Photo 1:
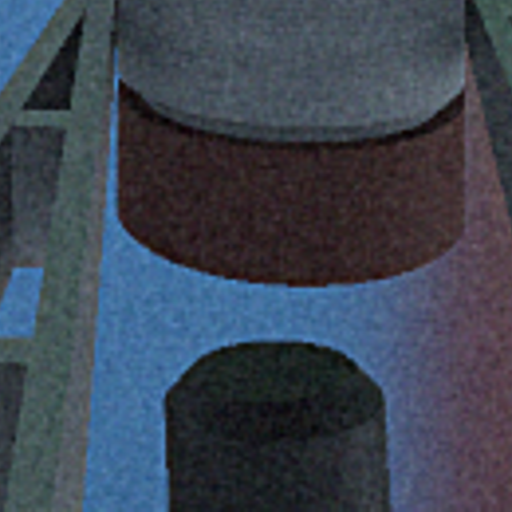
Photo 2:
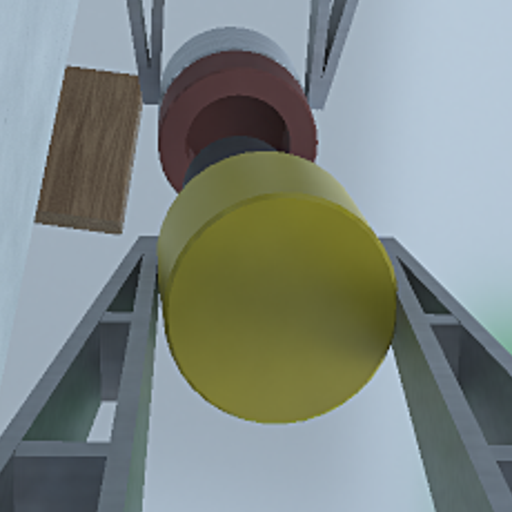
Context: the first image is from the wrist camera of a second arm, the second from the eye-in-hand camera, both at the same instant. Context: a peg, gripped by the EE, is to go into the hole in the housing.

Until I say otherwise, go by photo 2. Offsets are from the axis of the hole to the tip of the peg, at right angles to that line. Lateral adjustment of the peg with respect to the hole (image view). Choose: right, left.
Right
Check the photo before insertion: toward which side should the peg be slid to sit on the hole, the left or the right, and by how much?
The right, 1 mm
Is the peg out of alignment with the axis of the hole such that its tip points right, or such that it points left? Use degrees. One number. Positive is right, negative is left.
-4.3
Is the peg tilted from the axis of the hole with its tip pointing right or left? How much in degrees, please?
left, 4.3°
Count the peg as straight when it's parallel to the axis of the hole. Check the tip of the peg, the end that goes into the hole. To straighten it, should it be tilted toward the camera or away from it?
Toward the camera
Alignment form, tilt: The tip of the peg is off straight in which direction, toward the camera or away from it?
The tip is off straight by 5.2° away from the camera.
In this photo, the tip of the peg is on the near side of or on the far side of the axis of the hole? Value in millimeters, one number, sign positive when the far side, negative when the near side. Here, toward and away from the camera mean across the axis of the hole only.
1
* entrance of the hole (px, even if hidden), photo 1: (288, 214)
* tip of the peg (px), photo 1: (272, 369)
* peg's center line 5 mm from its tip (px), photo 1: (275, 441)
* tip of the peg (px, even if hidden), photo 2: (236, 185)
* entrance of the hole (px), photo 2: (238, 145)
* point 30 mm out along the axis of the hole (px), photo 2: (253, 236)
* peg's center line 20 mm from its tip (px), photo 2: (255, 237)
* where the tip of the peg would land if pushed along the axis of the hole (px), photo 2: (231, 153)
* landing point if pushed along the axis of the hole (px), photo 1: (273, 206)
